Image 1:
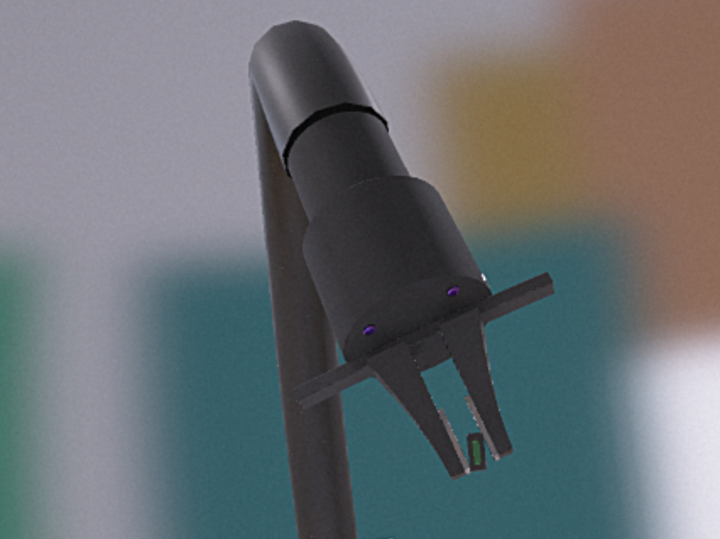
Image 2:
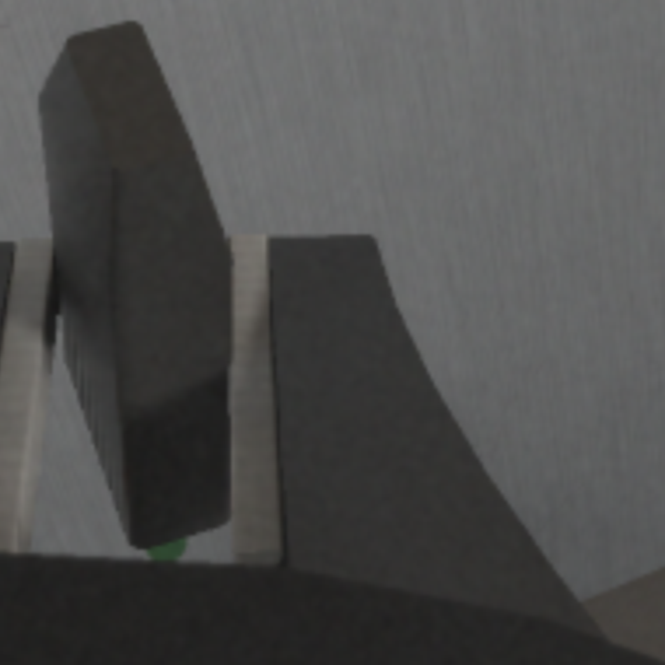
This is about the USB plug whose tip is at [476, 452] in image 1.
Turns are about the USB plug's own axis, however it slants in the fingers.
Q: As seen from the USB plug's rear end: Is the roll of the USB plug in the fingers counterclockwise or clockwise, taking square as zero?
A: counterclockwise

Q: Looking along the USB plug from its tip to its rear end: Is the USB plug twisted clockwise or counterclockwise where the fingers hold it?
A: clockwise
